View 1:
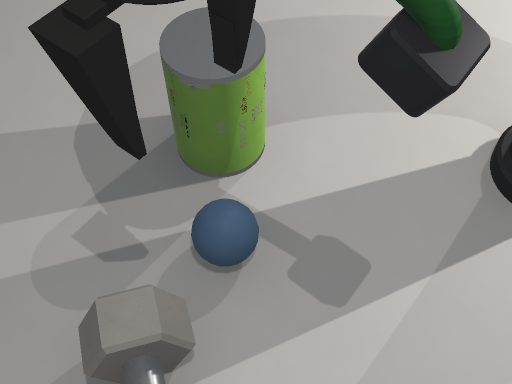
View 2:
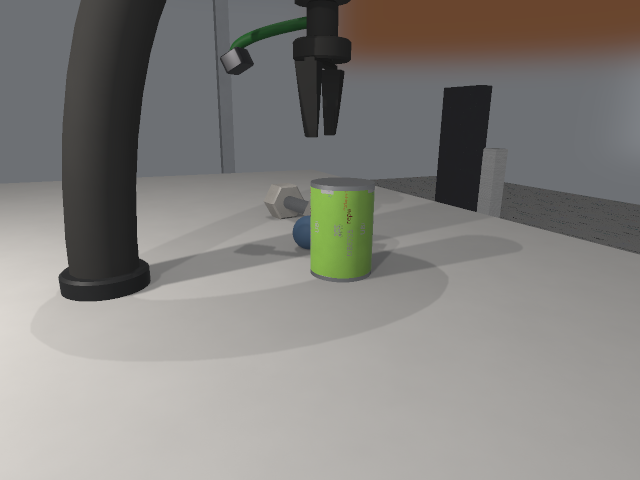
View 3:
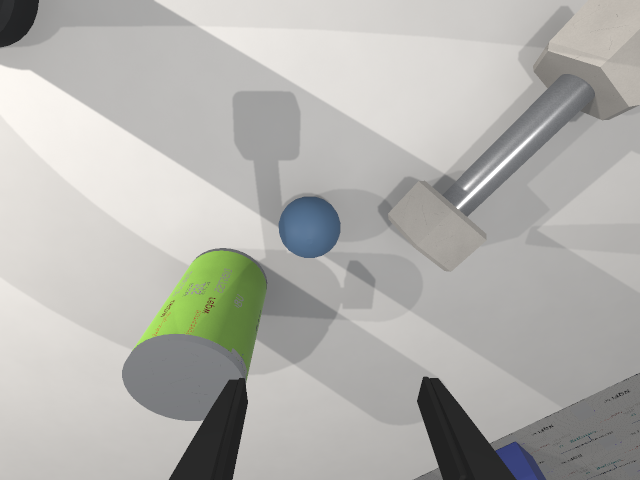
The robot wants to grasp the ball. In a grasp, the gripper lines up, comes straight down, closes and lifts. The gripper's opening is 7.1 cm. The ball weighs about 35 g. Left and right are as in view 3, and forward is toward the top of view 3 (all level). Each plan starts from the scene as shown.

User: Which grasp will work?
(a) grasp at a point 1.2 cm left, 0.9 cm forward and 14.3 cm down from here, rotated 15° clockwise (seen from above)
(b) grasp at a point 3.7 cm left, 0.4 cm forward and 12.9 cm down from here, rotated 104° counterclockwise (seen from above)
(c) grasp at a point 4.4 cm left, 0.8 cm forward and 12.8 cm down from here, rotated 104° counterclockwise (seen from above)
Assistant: (a)

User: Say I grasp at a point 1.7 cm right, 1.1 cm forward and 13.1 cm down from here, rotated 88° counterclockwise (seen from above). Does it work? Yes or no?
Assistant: No

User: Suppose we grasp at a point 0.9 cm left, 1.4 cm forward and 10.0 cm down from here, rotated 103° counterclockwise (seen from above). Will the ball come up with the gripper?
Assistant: No
